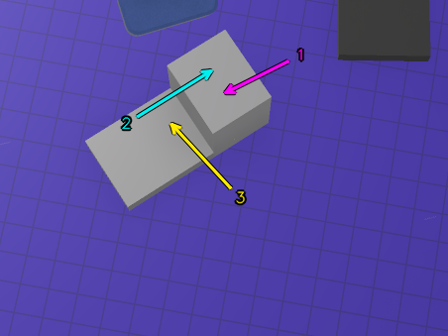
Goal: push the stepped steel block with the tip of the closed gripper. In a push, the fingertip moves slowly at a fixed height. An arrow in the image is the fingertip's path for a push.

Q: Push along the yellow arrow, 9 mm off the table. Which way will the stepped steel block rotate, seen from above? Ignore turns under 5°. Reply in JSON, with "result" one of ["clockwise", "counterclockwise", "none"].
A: {"result": "clockwise"}
